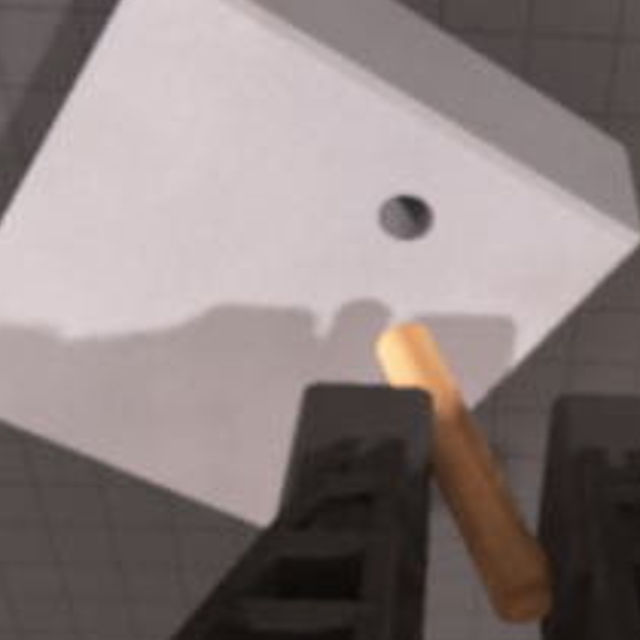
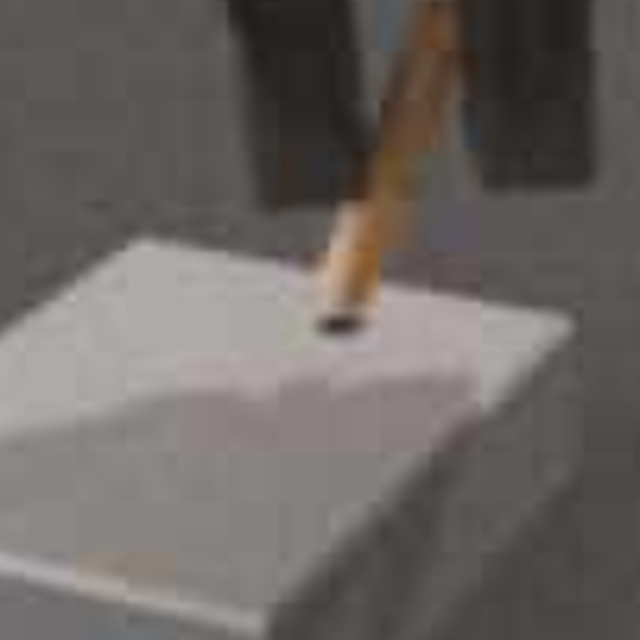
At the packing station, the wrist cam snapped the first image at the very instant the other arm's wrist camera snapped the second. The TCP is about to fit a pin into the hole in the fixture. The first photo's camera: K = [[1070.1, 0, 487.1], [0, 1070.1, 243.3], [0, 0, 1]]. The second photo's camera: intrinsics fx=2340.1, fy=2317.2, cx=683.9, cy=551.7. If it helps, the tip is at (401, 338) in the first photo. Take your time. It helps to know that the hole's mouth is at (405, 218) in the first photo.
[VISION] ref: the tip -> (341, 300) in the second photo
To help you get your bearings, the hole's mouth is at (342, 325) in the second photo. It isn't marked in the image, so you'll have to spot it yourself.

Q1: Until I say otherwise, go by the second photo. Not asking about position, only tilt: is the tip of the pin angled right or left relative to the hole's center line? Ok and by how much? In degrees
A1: 22° left
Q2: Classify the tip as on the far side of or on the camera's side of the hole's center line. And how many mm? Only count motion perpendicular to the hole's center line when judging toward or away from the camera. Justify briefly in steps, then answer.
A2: The second photo: tip at (341, 300), hole at (342, 325)
The first photo: tip at (401, 338), hole at (405, 218)
Let g be the gap along the axis, d the offset away from the second photo's camera, and s the offset to the right in the second photo
s ≈ 0.1 mm
In the second photo it looks 2.4 mm out along the axis: 0.89 g + 0.45 d = 2.4
In the first photo it looks 11.4 mm out along the axis: 0.59 g - 0.81 d - 0.04 s = 11.4
Solving: g = 7.2 mm, d = -8.9 mm
=> 8.9 mm to the camera's side
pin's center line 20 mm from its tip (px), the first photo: (479, 500)
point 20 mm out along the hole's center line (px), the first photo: (392, 364)
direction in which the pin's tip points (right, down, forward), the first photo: [-0.38, -0.60, 0.71]
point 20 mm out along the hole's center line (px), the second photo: (326, 138)
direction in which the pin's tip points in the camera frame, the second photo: [-0.37, 0.80, 0.47]
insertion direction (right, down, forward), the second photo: [0.00, 0.84, 0.54]
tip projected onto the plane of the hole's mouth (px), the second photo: (347, 366)
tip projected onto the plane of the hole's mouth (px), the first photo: (405, 290)
